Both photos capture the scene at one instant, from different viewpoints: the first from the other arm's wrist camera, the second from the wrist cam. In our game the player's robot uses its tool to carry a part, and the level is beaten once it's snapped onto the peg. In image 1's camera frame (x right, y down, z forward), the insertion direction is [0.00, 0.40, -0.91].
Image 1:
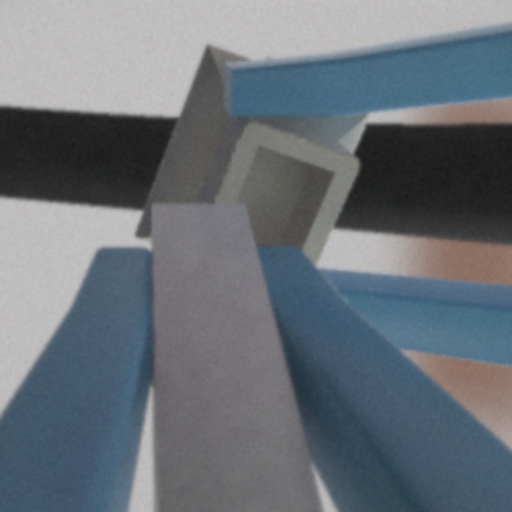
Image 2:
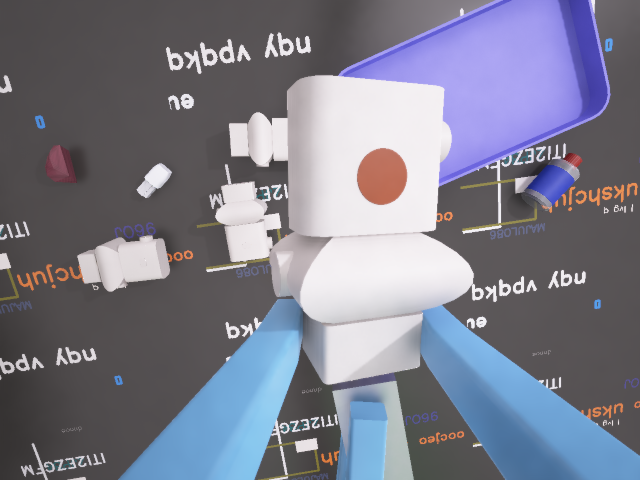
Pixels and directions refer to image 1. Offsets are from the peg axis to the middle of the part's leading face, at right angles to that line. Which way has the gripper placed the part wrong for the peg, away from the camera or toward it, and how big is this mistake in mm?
Away from the camera, 4 mm.
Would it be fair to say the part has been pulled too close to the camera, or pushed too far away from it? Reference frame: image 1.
pushed
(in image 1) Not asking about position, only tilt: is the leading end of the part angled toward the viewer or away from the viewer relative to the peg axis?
Toward
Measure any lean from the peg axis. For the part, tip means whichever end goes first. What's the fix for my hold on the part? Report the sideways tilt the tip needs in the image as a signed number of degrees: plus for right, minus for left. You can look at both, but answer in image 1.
-3°
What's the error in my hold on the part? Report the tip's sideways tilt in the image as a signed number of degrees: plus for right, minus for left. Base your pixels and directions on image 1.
3°
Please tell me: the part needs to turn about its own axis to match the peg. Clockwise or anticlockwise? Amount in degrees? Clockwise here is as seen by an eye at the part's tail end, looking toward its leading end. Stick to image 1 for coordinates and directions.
Clockwise, 20°
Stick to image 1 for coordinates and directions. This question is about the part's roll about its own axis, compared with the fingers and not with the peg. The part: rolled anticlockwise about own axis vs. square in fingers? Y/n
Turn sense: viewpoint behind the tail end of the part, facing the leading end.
Yes
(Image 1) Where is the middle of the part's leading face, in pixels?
(274,212)
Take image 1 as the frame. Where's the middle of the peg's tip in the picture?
(196,260)
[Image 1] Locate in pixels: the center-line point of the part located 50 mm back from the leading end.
(236,145)
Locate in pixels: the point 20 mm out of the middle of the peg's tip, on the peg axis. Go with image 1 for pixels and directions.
(189,198)
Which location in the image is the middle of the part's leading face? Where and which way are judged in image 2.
(358,356)
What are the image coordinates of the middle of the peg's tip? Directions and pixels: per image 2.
(362,373)
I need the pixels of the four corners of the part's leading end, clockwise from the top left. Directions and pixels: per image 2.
(301,346), (383,333), (422,367), (324,386)
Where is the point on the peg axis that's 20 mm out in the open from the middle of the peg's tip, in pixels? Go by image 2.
(351,320)
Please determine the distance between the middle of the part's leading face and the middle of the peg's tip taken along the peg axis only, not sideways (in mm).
15 mm
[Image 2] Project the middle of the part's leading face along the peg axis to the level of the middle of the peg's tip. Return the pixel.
(367,401)
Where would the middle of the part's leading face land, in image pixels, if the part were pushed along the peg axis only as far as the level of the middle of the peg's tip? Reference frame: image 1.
(290,261)
